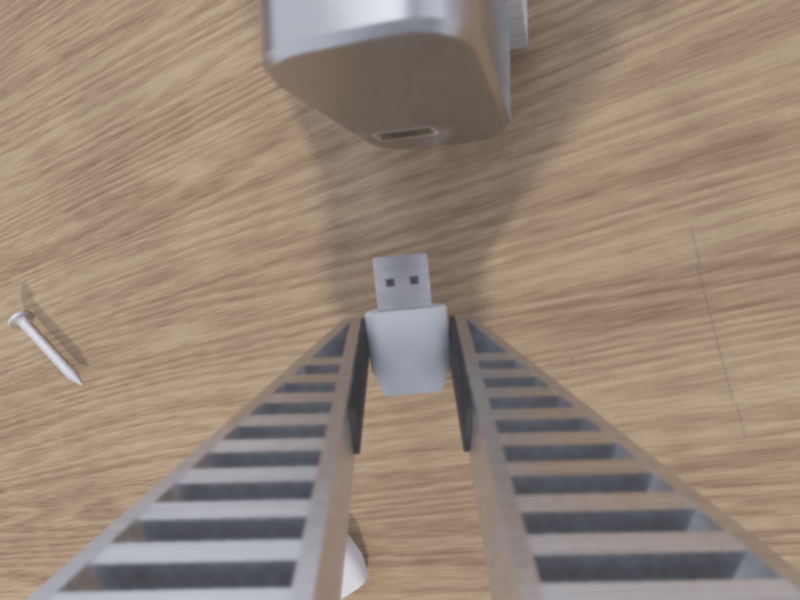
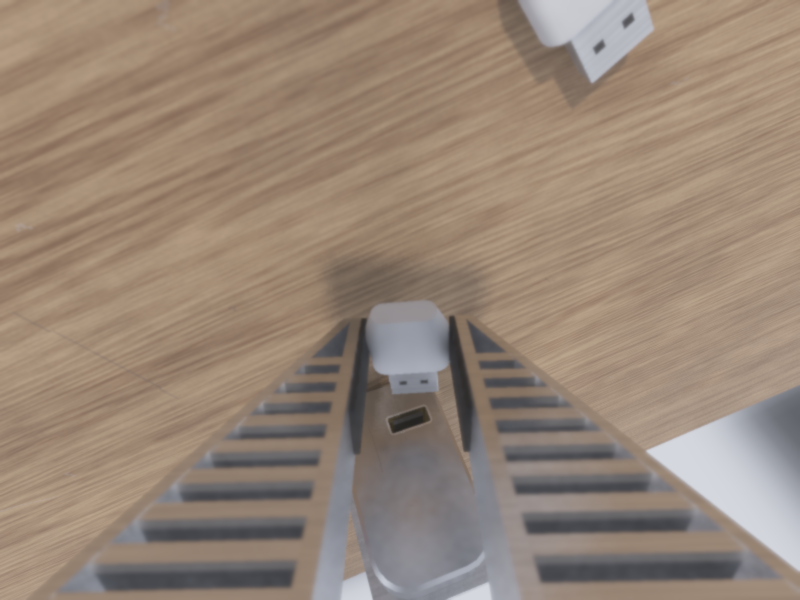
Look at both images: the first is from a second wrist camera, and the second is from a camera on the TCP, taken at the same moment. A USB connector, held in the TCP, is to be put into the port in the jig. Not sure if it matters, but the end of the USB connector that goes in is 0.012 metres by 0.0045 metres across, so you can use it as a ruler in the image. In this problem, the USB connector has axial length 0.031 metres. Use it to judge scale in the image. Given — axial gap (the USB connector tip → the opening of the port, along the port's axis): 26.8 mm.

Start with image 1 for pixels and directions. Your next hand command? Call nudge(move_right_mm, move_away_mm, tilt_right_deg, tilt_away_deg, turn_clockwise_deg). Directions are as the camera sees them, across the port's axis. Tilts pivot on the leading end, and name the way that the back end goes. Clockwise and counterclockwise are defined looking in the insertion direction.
nudge(2.0, 1.5, -4, -3, -18)
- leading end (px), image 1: [399, 255]
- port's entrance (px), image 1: [405, 133]
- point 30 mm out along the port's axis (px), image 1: [408, 269]
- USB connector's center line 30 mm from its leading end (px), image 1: [413, 384]
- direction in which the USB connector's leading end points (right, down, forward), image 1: [-0.10, -0.99, -0.13]
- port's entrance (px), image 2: [408, 419]
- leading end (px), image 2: [415, 385]
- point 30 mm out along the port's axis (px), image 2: [407, 375]
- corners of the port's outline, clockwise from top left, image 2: [387, 418], [425, 405], [431, 420], [392, 434]
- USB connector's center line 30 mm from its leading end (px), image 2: [404, 316]
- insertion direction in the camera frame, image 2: [0.03, 0.60, 0.80]
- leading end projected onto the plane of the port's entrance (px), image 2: [415, 424]
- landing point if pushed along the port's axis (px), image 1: [396, 132]
